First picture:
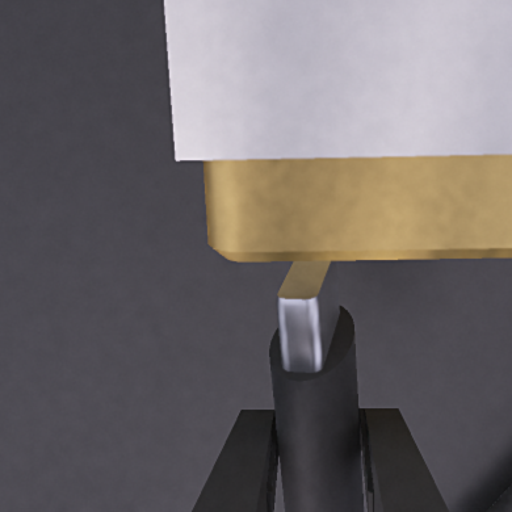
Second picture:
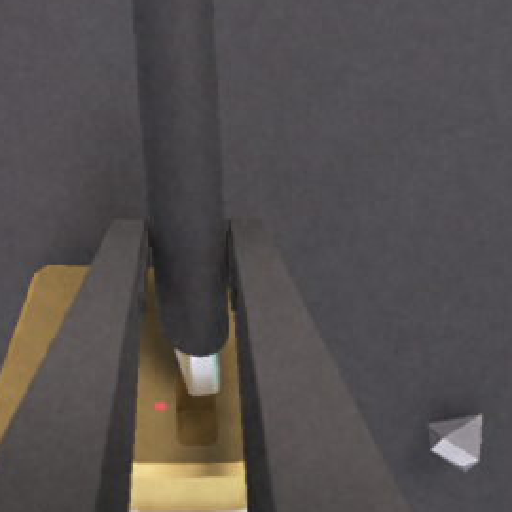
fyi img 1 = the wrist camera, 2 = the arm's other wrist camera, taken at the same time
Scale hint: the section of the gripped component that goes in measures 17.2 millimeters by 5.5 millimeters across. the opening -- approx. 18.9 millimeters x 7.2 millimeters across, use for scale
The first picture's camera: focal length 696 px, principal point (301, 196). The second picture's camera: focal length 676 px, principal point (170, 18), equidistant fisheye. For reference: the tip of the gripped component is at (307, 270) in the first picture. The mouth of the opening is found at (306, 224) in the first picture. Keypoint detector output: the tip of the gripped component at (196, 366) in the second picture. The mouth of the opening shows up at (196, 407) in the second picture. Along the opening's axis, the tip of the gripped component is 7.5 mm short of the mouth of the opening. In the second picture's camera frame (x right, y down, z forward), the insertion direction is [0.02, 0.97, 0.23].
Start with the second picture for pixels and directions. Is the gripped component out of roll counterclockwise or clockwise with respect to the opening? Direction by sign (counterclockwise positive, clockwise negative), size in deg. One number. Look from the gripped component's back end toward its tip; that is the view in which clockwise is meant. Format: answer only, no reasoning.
11
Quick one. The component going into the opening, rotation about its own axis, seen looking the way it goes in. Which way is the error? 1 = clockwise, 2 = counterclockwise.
2
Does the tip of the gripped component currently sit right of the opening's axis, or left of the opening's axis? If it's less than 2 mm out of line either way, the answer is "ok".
ok
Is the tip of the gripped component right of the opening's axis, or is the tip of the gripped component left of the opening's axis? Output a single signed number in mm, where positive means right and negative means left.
0.0
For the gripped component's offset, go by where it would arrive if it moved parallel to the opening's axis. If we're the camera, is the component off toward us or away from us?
away from us
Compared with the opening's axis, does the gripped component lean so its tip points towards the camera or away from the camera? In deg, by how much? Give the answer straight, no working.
towards, 4°
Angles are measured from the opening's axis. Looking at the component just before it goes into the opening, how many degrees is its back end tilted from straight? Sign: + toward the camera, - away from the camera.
-4°
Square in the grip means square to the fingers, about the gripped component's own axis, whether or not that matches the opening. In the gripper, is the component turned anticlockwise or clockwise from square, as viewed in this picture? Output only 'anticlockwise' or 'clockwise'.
anticlockwise
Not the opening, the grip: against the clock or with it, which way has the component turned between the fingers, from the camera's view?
against
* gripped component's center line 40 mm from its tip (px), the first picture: (325, 505)
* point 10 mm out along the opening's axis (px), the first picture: (307, 296)
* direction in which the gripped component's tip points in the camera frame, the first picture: [-0.07, -0.94, -0.33]
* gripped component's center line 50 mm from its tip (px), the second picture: (177, 96)
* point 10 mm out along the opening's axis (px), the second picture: (196, 368)
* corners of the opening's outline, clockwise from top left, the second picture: (176, 372), (215, 372), (218, 445), (175, 446)
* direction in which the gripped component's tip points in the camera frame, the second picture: [0.07, 0.99, 0.16]
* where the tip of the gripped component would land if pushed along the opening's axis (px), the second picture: (196, 395)
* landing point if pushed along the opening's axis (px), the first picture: (306, 217)
